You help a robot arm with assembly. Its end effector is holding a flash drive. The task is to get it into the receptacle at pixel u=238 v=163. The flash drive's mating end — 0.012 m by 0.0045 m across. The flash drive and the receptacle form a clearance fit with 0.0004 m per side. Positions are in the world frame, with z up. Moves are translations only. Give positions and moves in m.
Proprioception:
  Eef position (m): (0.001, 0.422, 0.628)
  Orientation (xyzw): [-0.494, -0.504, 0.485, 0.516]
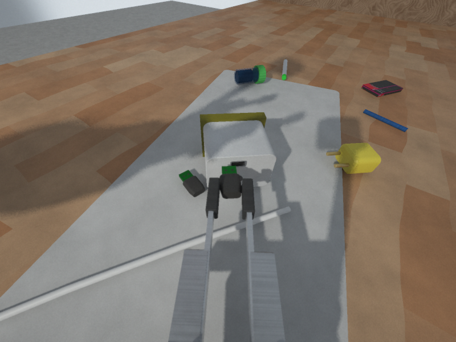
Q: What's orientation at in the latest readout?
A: [-0.494, -0.504, 0.485, 0.516]
